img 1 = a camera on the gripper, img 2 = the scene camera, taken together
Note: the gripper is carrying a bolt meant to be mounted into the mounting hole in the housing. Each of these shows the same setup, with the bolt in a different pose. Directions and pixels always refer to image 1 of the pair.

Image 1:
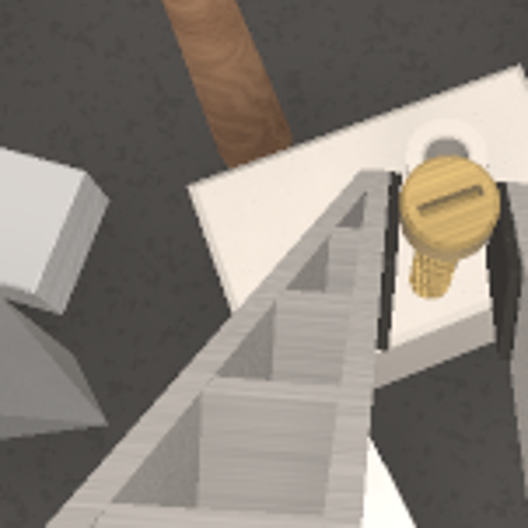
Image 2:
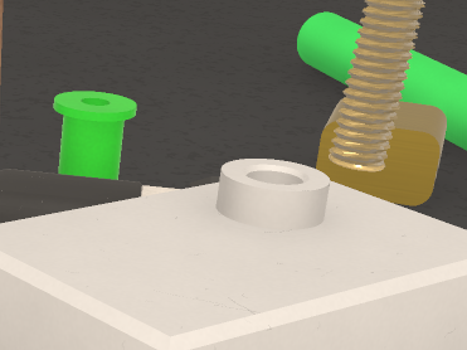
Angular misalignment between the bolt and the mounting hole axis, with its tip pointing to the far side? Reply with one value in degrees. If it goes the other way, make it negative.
0

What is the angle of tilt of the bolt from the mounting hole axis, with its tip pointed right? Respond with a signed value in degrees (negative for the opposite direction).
-4
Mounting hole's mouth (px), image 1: x=446, y=156
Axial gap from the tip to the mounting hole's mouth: 10.8 mm

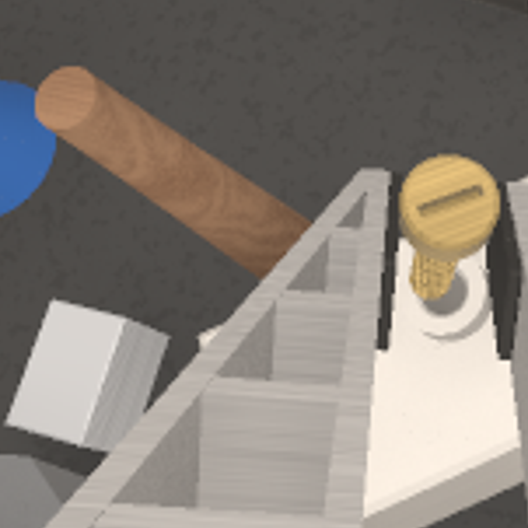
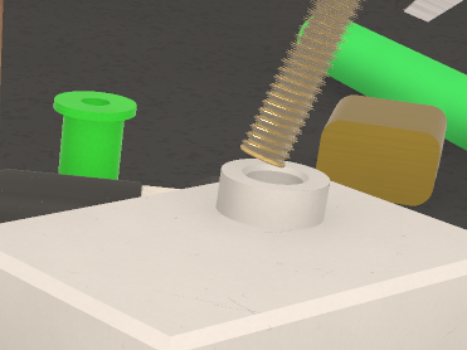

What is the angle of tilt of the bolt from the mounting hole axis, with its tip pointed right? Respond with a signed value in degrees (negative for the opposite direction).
-20
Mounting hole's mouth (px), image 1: x=442, y=290
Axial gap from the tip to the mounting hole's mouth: 2.2 mm

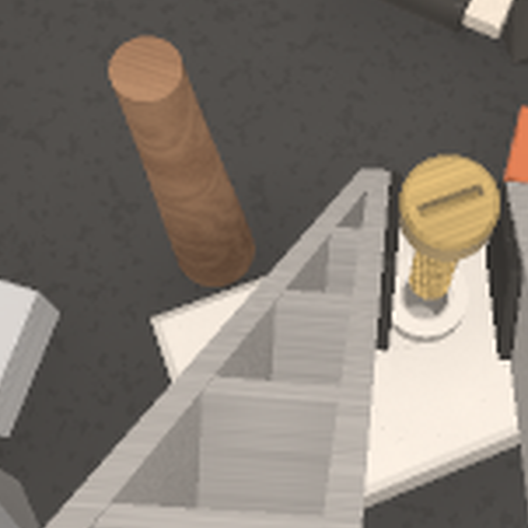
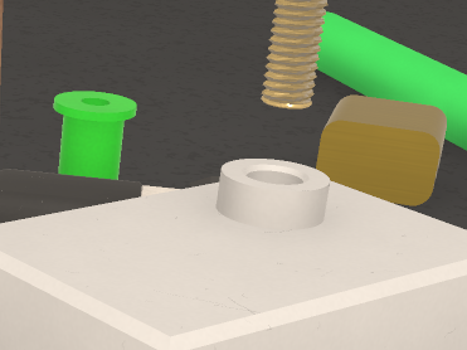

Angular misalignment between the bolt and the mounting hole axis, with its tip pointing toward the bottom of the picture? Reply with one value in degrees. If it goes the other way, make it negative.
0

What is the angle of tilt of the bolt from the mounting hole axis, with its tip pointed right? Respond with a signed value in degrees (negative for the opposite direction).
0
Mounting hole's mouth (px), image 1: x=426, y=294
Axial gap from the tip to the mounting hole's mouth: 11.5 mm

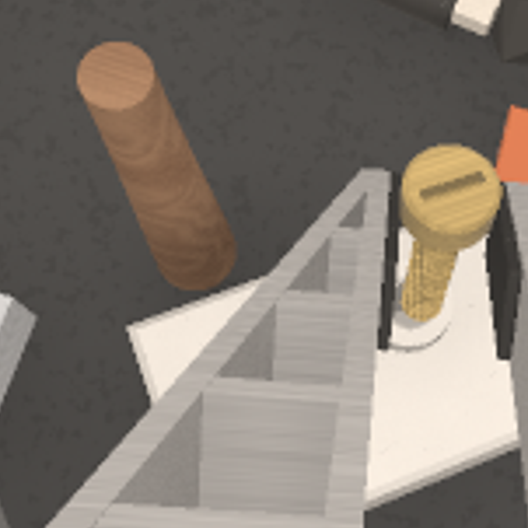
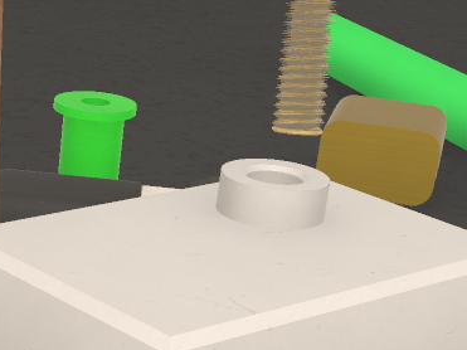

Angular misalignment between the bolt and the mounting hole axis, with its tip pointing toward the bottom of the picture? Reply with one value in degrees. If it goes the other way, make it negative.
9

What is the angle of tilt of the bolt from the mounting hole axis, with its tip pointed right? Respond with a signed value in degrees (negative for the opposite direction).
-2
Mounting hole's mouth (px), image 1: x=409, y=302
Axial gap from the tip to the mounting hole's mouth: 7.2 mm

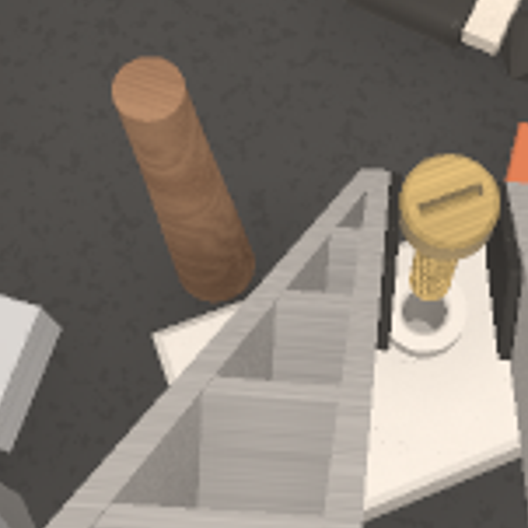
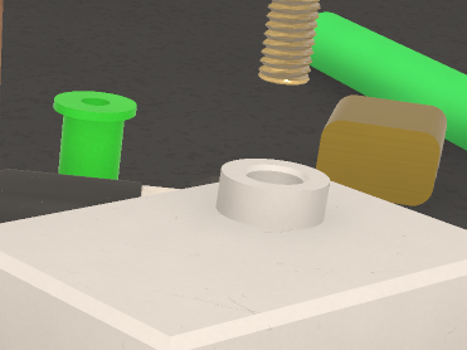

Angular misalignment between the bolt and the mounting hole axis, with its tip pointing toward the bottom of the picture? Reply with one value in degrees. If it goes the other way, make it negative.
0

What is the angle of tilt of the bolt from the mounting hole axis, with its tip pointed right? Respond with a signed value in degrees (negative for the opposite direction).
0
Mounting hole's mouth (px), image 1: x=424, y=310
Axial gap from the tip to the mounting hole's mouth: 14.7 mm
